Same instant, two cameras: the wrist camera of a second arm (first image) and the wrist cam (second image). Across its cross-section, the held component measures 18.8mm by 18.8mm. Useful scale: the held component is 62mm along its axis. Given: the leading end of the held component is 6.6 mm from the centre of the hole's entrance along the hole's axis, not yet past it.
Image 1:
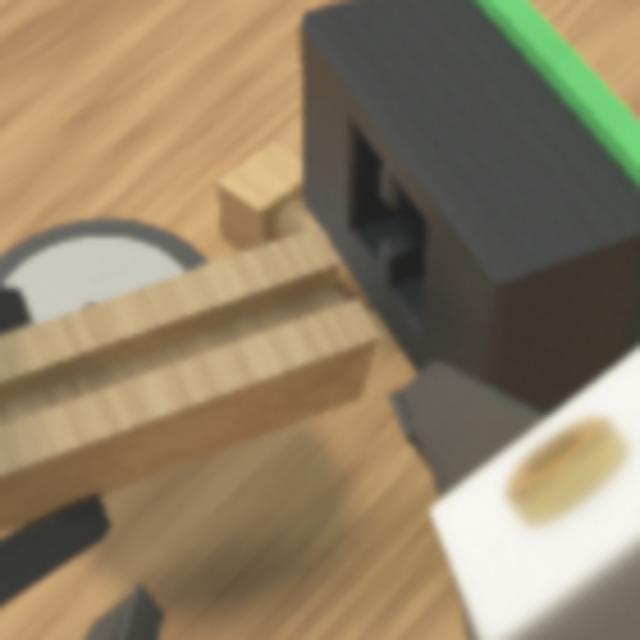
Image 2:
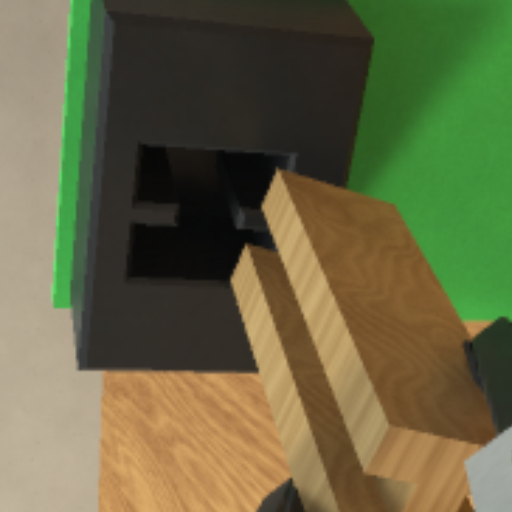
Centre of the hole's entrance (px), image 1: (384, 226)
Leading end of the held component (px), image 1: (341, 314)
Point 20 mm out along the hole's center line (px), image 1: (249, 272)
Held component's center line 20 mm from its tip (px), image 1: (211, 360)
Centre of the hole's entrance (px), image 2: (209, 219)
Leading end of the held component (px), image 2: (312, 242)
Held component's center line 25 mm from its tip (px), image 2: (352, 332)
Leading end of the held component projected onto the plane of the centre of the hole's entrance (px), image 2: (303, 221)
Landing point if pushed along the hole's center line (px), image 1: (382, 299)

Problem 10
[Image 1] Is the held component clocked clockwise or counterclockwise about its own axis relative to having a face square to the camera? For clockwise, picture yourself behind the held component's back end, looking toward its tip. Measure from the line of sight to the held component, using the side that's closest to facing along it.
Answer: Counterclockwise

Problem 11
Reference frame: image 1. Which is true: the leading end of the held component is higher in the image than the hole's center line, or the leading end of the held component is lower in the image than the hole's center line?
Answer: Lower

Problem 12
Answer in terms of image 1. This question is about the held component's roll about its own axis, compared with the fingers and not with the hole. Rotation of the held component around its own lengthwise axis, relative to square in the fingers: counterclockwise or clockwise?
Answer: Counterclockwise

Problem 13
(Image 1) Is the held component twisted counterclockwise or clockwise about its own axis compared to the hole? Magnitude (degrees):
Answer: 14° clockwise

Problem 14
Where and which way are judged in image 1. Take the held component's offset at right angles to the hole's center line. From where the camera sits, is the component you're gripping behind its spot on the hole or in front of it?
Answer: Behind

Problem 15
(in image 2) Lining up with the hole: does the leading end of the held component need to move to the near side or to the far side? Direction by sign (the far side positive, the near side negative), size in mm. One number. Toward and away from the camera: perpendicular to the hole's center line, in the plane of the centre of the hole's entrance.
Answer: -6
